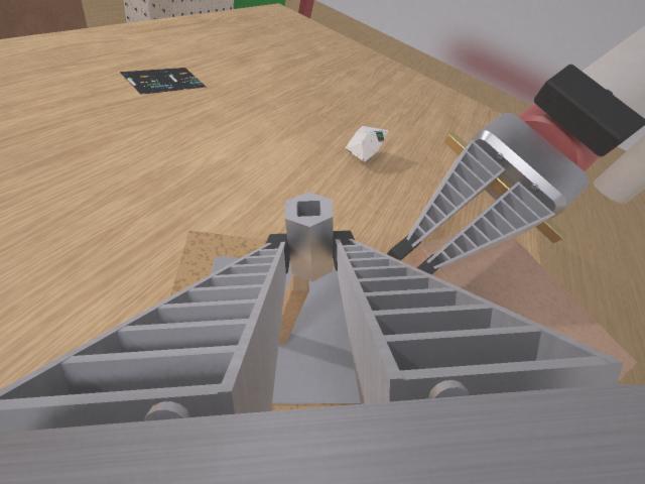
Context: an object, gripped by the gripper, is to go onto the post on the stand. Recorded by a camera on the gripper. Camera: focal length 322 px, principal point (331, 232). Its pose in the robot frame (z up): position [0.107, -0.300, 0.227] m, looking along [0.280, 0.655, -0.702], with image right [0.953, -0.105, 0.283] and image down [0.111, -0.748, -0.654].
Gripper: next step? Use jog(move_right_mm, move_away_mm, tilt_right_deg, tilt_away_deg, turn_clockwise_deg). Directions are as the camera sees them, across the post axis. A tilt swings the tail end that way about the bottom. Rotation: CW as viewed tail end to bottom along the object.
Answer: jog(-1.7, -1.9, 16, 1, -1)
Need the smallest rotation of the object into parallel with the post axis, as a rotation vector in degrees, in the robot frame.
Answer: [4, 16, 0]
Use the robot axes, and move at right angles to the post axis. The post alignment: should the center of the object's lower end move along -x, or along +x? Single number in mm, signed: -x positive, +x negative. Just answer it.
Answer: +2.3
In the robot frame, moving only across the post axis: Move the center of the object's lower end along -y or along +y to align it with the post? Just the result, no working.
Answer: -y
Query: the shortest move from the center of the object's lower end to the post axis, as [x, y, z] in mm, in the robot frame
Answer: [-2.3, -1.2, 0.0]
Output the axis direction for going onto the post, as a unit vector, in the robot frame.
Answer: [0.00, 0.00, -1.00]
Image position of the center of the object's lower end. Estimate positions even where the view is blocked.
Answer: (311, 263)
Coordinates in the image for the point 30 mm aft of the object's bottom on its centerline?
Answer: (309, 219)
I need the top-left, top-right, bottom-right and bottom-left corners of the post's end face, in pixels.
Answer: (293, 275), (307, 277), (308, 290), (293, 288)
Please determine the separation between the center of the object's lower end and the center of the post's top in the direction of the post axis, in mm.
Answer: 15.6 mm
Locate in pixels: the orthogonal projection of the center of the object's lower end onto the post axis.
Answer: (307, 265)
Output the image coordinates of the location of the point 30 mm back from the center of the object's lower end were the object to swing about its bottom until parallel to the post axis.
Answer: (328, 223)
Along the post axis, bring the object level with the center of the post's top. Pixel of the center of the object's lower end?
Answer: (304, 281)
